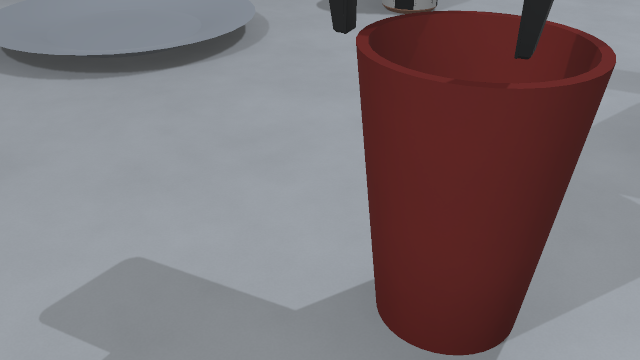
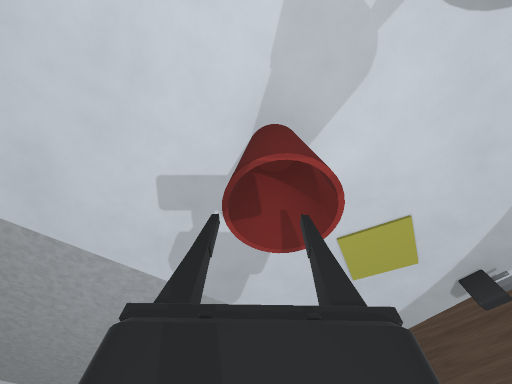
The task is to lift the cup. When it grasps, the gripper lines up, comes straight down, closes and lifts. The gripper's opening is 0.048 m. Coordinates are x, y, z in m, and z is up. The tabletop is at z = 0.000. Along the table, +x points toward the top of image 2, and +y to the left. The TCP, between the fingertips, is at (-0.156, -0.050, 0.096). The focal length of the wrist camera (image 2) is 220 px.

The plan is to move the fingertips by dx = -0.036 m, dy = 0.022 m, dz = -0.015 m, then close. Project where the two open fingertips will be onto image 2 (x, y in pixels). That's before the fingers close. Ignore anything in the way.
(196, 243) and (261, 243)

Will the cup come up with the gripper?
No

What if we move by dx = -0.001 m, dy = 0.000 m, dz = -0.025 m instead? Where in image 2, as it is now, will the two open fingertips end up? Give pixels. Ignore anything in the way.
(225, 197) and (294, 197)

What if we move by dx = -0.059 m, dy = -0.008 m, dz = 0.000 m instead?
(236, 281) and (302, 282)

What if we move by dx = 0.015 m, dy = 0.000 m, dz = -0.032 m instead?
(225, 171) and (295, 171)

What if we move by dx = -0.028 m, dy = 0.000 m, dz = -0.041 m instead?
(230, 213) and (289, 213)

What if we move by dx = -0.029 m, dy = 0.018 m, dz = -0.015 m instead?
(201, 235) and (268, 236)

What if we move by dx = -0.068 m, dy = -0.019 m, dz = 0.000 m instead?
(251, 289) and (315, 290)

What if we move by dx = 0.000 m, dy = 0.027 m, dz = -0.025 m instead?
(186, 195) and (255, 195)
